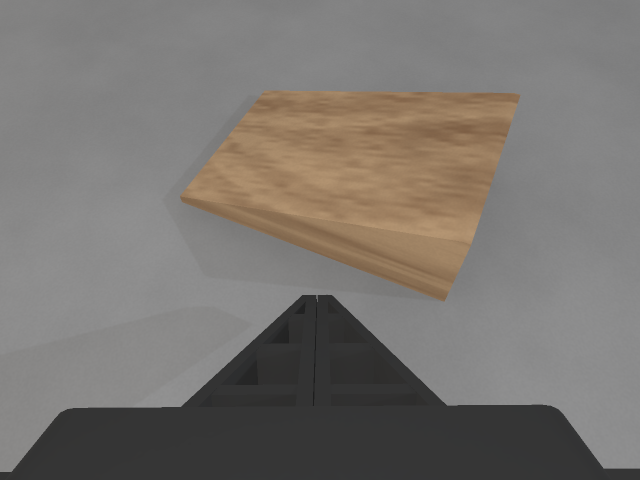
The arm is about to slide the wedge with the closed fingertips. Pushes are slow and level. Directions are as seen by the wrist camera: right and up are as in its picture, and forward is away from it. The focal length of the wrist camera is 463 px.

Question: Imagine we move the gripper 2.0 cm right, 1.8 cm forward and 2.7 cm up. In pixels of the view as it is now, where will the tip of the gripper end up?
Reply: (386, 207)

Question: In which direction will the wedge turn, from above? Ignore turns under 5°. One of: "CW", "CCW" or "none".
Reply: CCW
